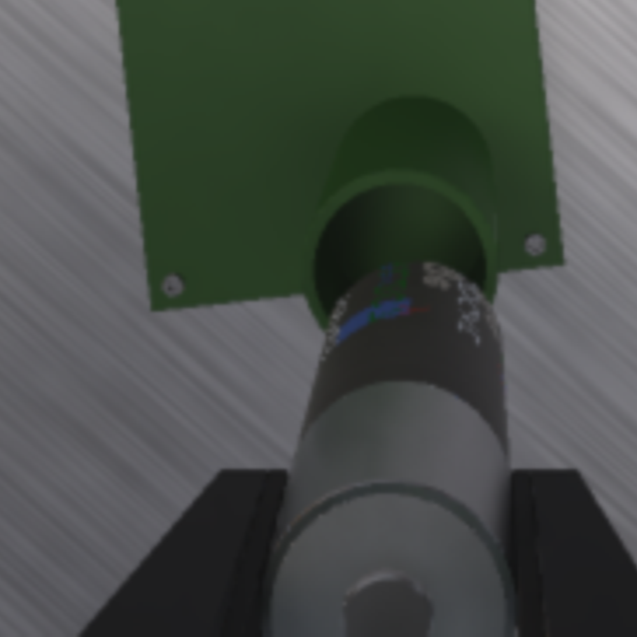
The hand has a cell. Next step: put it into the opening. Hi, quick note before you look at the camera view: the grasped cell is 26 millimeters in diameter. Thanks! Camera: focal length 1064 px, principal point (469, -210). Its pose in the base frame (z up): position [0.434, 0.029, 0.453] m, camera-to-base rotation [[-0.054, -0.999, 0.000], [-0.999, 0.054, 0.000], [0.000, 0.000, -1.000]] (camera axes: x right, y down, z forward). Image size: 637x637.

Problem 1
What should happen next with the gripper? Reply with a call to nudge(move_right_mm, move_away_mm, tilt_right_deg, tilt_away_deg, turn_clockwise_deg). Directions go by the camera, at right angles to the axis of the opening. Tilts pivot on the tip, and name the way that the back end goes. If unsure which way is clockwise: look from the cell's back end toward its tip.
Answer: nudge(-3.6, -5.7, 0, 0, 0)

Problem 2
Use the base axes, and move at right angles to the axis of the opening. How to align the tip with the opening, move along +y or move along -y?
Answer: +y

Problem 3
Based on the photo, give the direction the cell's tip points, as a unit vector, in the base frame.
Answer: [0.00, 0.00, -1.00]

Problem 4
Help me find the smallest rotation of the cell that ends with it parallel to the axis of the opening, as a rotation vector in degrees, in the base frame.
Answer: [0, 0, 0]

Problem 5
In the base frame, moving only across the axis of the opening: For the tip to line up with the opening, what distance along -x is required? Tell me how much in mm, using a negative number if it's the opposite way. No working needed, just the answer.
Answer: -6.2

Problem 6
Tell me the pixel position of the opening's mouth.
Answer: (399, 269)

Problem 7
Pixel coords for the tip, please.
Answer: (414, 348)

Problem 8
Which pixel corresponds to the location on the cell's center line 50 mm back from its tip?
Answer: (388, 612)

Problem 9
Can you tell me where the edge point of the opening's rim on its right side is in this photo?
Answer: (485, 280)

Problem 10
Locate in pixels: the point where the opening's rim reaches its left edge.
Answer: (313, 259)

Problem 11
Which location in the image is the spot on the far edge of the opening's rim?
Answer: (389, 355)

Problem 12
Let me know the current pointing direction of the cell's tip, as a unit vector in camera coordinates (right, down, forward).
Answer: [0.00, 0.00, 1.00]

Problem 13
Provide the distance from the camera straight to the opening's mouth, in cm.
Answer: 18.5 cm

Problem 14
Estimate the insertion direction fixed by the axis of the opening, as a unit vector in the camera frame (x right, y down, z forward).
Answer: [0.00, 0.00, 1.00]

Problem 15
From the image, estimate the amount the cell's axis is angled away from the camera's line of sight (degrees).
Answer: 28°

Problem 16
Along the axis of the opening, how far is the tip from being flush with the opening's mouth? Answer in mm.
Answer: 12.3 mm

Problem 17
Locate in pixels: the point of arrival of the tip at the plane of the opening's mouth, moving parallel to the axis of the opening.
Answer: (418, 307)
